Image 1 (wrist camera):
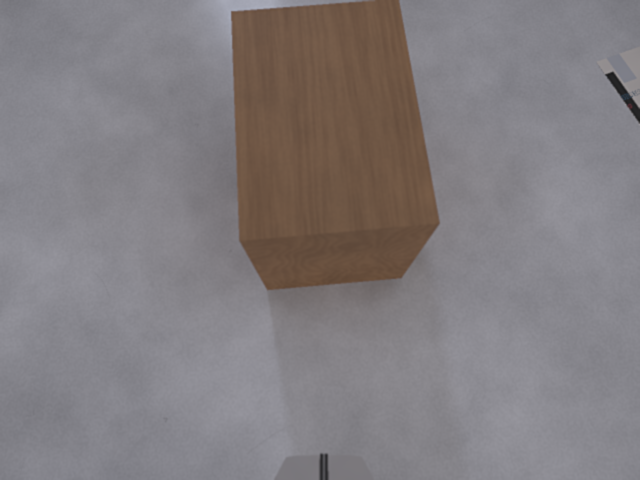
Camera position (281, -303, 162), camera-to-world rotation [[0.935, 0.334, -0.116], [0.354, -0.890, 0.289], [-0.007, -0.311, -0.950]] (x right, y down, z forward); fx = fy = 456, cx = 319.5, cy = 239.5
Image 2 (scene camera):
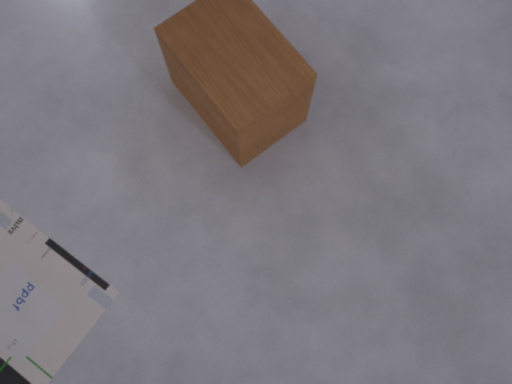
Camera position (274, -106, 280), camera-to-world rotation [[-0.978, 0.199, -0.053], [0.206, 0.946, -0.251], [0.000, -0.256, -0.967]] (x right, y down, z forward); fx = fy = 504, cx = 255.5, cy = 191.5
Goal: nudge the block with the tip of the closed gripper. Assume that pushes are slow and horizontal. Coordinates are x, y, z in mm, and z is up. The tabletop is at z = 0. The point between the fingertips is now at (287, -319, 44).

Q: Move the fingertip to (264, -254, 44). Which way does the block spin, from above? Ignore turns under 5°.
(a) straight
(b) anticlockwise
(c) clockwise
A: a

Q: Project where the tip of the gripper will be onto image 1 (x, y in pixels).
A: (328, 195)
